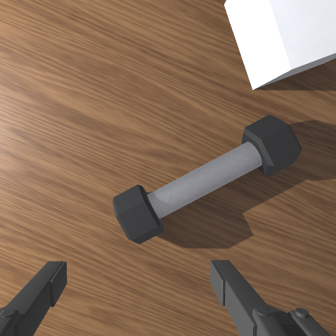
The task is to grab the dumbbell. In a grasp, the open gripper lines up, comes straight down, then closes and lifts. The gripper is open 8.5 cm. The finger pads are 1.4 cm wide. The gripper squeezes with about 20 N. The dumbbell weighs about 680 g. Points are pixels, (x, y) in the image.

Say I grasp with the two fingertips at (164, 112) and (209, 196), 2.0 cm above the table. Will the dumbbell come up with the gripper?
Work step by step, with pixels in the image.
Way in: clear.
The fingers overlap it by 1.3 cm from their tips.
Width at the pads: 2.3 cm
Once gripped, the pads press on it head-on.
Weight: about 680 g
Center of mass: (203, 180), 0.1 cm horizontally from the middle of where it's gripped
The pads can hold that.
Answer: Yes.
